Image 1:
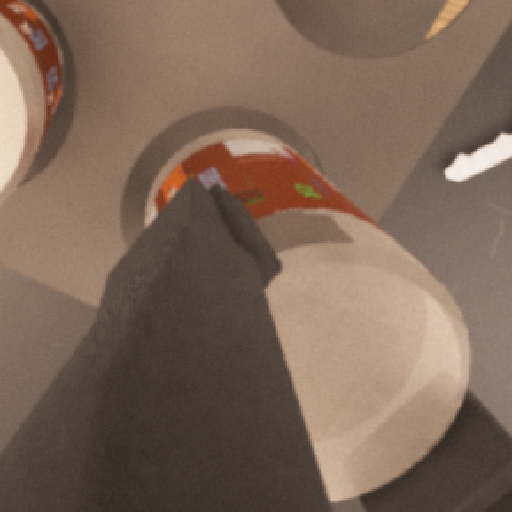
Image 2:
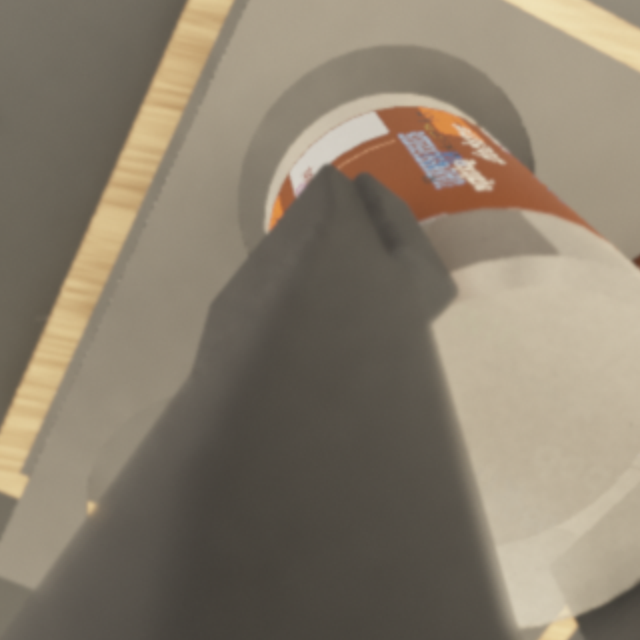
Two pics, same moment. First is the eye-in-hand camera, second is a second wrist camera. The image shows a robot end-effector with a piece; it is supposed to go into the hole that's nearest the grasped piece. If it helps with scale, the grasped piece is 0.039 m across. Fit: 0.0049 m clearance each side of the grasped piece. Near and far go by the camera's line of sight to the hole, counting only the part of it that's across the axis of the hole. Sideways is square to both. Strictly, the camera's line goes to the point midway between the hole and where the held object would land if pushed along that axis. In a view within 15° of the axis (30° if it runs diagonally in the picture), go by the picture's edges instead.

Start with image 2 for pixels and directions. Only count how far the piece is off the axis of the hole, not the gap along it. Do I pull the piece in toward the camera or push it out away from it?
Pull it in toward the camera, 0.7 mm.
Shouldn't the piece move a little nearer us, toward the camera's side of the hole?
Yes
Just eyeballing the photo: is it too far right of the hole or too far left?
It's too far left.
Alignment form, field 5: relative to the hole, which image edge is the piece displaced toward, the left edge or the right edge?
Left edge
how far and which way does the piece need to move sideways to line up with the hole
1.2 mm right
